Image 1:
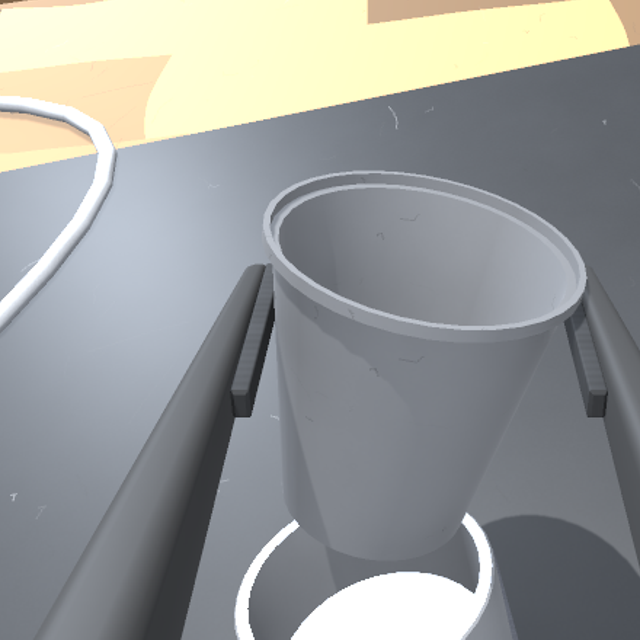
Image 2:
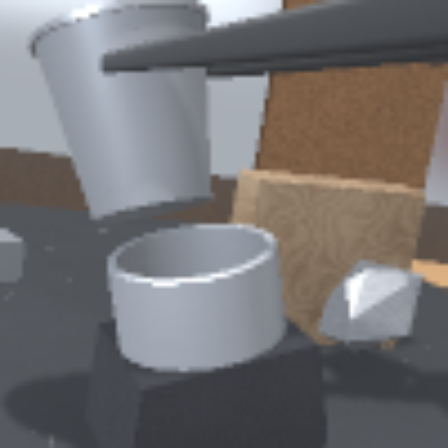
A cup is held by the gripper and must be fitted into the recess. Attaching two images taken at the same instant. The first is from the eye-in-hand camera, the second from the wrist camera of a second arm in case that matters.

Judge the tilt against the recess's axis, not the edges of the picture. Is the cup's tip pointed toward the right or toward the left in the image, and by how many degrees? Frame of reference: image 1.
Toward the left, 21°
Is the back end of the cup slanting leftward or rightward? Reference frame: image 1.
It slants rightward.
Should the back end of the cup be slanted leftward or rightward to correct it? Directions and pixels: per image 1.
It should be slanted leftward.
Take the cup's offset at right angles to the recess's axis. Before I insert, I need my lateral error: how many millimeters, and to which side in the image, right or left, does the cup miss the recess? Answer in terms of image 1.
6.1 mm, right
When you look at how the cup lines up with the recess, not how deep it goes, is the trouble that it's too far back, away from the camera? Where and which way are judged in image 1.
Yes
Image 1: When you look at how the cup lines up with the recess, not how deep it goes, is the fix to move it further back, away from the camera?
No
